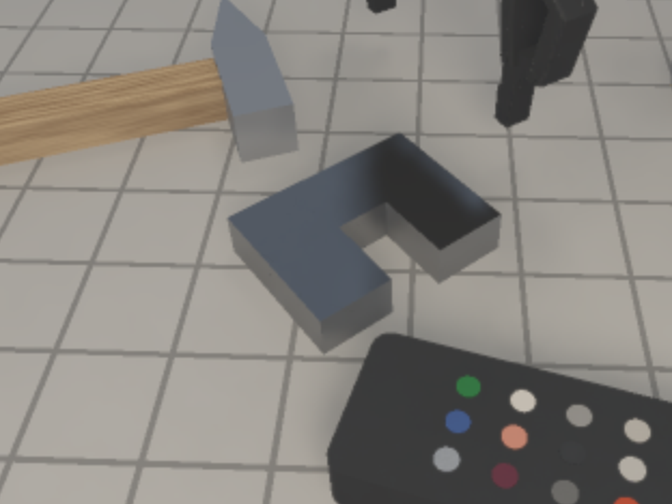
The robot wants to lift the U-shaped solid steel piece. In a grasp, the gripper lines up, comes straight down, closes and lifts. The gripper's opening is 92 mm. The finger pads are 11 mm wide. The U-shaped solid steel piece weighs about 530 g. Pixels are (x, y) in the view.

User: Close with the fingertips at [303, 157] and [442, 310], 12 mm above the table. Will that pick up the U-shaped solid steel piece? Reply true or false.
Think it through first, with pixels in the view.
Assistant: Way in: clear.
The fingers overlap it by 5 mm from their tips.
Width at the pads: 28 mm
Once gripped, the pads press on it head-on.
Weight: about 530 g
Center of mass: [361, 229], 14 mm horizontally from the middle of where it's gripped
The pads can hold that.
Answer: true
